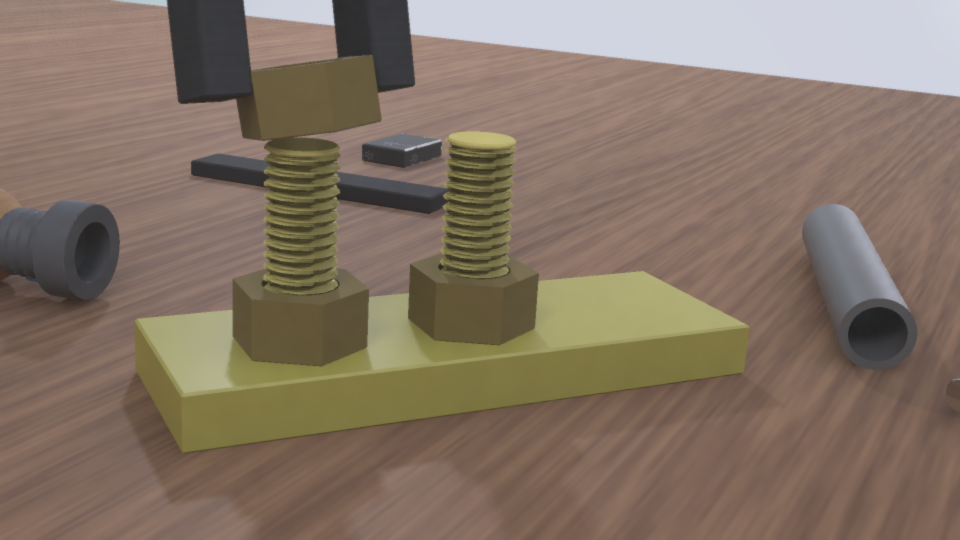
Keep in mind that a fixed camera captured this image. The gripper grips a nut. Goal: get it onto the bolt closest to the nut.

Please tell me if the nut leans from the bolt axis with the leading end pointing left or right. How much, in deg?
right, 10°

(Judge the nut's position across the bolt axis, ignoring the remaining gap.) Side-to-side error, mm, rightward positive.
2 mm

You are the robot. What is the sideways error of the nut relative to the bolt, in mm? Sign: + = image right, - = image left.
+2 mm

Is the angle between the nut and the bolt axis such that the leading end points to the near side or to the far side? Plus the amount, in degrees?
near side, 6°

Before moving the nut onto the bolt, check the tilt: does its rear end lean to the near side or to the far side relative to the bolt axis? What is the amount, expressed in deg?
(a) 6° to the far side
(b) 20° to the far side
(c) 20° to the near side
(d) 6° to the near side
a

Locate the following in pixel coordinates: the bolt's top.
(302, 144)

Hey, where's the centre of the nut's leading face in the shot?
(311, 130)

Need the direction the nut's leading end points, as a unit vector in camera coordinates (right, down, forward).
[0.13, 0.97, 0.20]

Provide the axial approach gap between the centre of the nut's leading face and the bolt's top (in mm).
3 mm

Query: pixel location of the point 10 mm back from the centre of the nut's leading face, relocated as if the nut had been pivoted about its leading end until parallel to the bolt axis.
(312, 81)

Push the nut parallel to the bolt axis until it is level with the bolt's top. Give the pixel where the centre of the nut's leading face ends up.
(311, 143)

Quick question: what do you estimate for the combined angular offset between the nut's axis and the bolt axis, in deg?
12°

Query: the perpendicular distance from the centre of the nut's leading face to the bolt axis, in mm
2 mm
